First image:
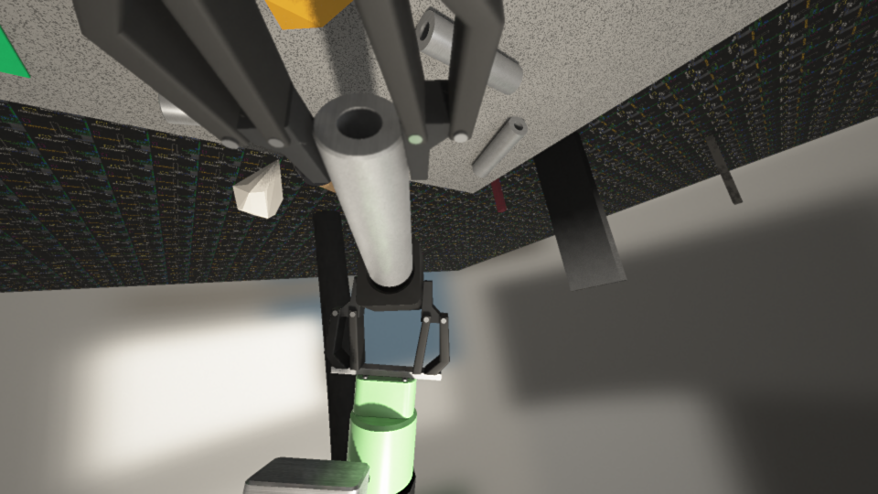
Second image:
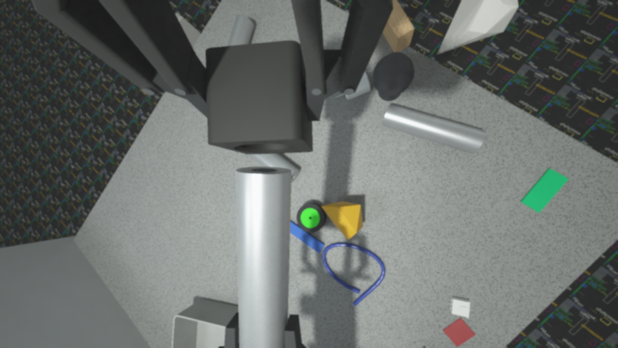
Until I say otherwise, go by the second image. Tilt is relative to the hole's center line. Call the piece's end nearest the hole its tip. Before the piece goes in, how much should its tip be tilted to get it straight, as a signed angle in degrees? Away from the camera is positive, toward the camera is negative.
+10°
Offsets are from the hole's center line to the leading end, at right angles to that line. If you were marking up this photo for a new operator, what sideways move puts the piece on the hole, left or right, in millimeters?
Right, 2.3 mm
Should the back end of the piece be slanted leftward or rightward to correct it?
It should be slanted rightward.
